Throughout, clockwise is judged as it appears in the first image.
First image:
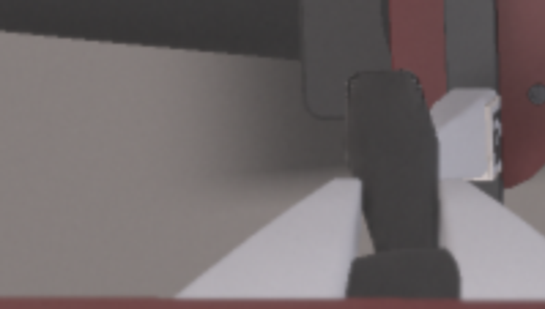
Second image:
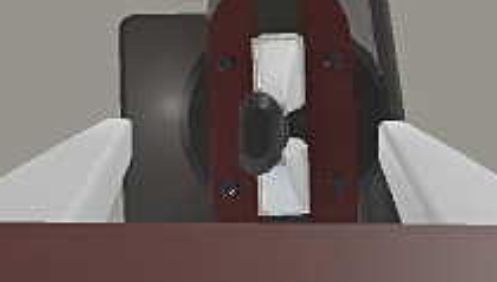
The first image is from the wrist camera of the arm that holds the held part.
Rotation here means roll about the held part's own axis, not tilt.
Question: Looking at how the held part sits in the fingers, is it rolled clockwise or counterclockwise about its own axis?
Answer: counterclockwise

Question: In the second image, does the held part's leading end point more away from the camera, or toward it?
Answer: toward
